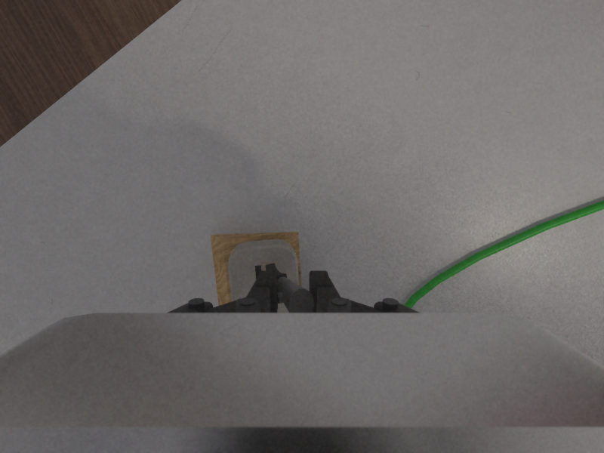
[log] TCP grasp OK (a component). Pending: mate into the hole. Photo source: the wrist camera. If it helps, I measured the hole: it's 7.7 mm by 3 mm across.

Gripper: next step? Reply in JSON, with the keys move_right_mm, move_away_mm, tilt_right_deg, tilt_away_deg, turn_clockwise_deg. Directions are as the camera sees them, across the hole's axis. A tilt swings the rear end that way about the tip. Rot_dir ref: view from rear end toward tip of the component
{"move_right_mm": -3.8, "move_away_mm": 1.7, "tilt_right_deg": -15, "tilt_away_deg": 0, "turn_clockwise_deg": 3}
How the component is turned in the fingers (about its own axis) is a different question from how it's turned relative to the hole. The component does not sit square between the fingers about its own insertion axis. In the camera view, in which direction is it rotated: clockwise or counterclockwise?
Counterclockwise
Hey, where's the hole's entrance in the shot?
(258, 273)
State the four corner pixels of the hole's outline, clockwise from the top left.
(254, 265), (261, 265), (262, 280), (256, 280)
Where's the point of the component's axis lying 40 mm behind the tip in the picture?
(298, 302)
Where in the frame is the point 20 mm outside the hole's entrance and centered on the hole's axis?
(259, 289)
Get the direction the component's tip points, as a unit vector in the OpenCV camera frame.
[-0.37, -0.16, 0.91]
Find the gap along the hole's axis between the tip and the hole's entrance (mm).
0.5 mm
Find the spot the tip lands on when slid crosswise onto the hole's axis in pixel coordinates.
(258, 273)
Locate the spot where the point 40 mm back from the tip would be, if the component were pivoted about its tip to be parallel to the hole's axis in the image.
(270, 305)
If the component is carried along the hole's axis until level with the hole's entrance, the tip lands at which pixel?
(266, 268)
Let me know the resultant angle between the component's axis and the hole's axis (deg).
15°
